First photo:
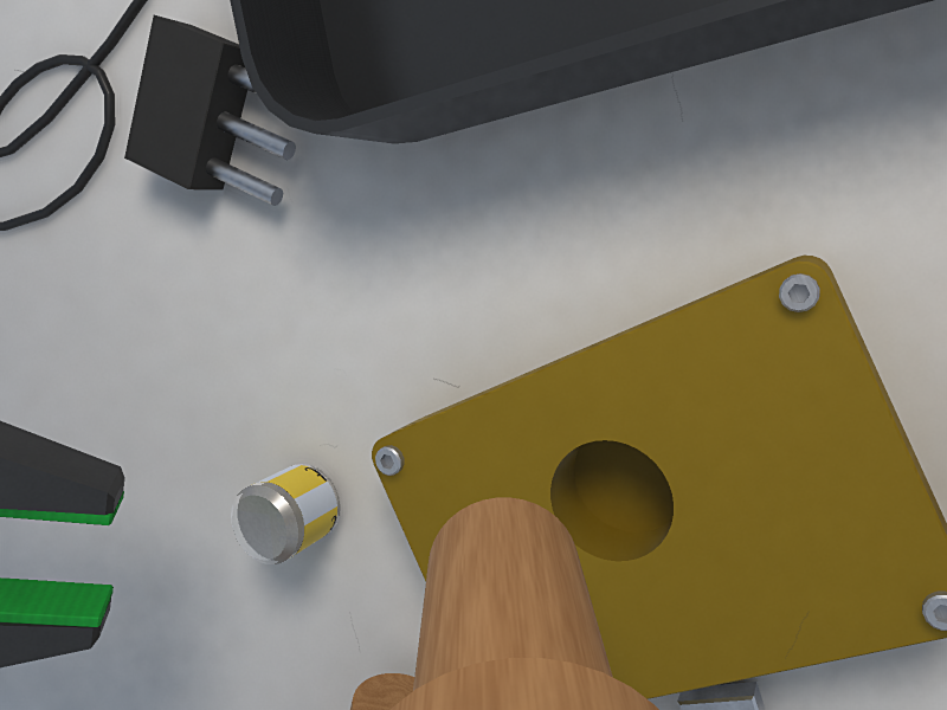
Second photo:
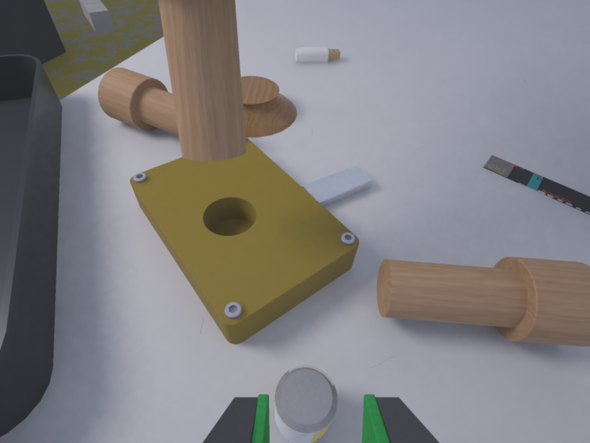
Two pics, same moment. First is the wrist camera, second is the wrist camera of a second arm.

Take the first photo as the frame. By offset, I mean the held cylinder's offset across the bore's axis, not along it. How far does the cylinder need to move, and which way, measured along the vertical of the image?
2.4 mm toward the bottom
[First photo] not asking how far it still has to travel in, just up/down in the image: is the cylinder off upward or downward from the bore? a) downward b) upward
b
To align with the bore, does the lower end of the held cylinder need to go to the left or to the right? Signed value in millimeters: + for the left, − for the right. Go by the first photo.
-6.3
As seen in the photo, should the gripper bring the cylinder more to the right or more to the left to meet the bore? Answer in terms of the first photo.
It should bring it more to the right.
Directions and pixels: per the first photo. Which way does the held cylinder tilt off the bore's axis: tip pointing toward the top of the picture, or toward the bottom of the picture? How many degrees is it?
1° up
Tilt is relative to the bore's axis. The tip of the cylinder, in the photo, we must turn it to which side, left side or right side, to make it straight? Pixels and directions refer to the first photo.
right
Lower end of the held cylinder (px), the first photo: (503, 568)
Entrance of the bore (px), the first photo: (610, 501)
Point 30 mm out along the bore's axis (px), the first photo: (565, 557)
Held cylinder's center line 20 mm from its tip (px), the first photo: (508, 634)
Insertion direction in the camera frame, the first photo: [0.41, -0.17, 0.90]
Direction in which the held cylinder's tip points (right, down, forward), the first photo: [0.00, -0.20, 0.98]
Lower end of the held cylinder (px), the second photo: (214, 152)
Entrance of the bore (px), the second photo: (229, 215)
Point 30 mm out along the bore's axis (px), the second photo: (223, 168)
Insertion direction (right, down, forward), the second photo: [-0.05, 0.67, 0.74]
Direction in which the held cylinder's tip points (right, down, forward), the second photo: [0.02, 0.91, 0.41]
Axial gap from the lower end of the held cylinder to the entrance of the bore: 43.0 mm
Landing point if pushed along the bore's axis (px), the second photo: (225, 225)
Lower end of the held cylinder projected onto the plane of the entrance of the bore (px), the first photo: (580, 486)
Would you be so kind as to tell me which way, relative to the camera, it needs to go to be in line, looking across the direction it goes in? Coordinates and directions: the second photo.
Away from the camera
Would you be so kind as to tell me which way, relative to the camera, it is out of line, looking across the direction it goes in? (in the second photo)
Toward the camera
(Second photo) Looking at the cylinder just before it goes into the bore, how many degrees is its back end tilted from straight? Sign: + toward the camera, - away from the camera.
-24°
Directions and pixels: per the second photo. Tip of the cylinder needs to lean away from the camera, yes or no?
Yes
